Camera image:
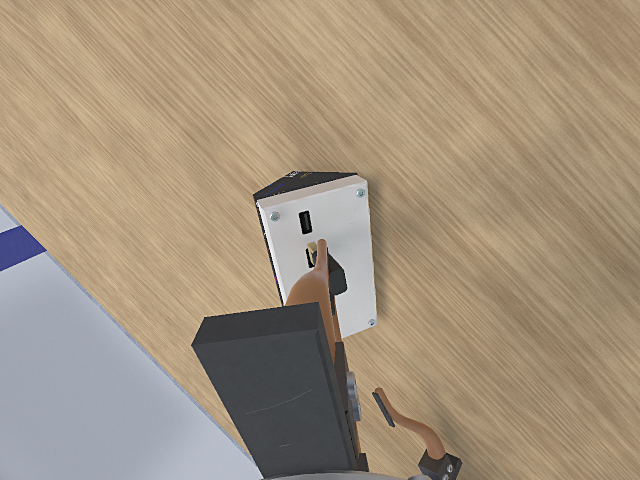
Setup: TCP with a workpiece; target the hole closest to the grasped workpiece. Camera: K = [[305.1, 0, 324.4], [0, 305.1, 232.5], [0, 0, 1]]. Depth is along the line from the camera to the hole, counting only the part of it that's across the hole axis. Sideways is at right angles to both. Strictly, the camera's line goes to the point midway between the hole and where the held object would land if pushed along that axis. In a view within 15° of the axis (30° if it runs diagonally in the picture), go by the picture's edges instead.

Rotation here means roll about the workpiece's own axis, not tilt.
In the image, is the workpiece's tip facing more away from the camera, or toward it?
Away
